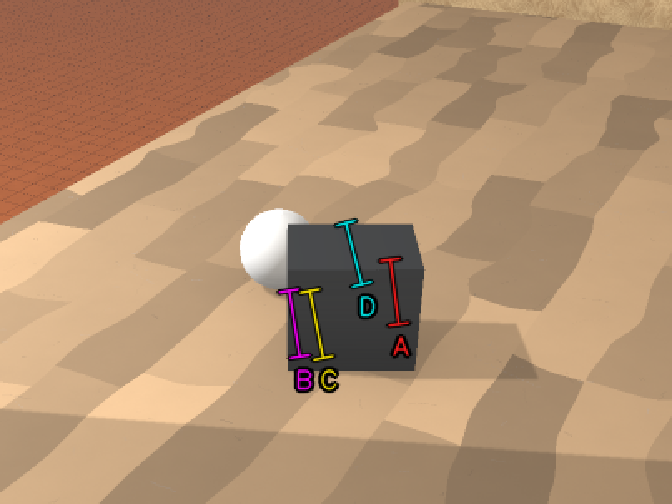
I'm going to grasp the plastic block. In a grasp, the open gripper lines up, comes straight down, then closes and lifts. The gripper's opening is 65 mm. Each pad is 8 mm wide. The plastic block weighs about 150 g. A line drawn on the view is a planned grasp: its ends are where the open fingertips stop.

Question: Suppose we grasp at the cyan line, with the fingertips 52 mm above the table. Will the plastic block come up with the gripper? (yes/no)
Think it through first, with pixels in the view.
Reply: Open fingertips: (345, 223) and (361, 284)
Way in: clear.
The fingers overlap it by 3 mm from their tips.
Width at the pads: 49 mm
Once gripped, the pads press on it head-on.
Weight: about 150 g
Center of mass: (350, 296), 1 mm horizontally from the middle of where it's gripped
The pads can hold that.
Answer: yes
